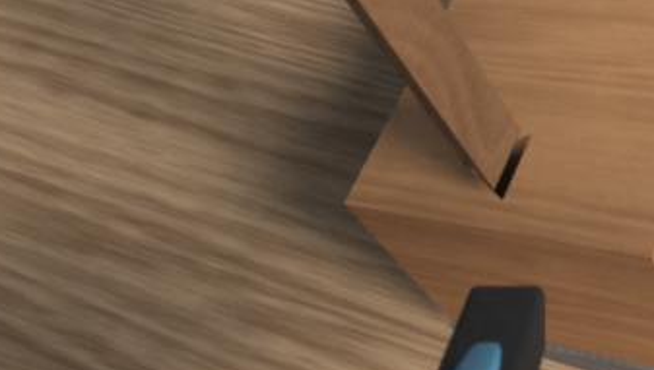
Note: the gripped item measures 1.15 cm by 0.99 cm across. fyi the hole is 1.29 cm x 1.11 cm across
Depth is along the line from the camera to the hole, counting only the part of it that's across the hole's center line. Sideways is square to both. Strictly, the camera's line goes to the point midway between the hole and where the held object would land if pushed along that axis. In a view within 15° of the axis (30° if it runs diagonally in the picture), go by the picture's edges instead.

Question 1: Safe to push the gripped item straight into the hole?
Yes. It's lined up and straight, so guide it straight in.
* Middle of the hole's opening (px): x=497, y=163
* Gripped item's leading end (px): x=490, y=156
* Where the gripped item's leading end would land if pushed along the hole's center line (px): x=495, y=164
